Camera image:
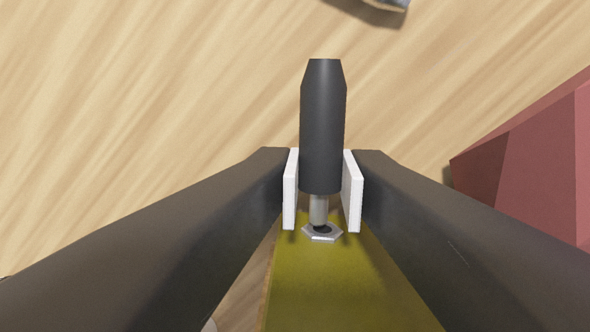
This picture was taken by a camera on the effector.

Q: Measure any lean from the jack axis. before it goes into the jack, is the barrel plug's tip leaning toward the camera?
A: yes
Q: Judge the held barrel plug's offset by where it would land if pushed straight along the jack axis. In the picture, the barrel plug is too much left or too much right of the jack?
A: Too much left
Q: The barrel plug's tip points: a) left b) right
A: b
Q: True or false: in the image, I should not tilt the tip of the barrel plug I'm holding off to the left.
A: False
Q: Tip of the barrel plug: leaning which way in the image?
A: Right
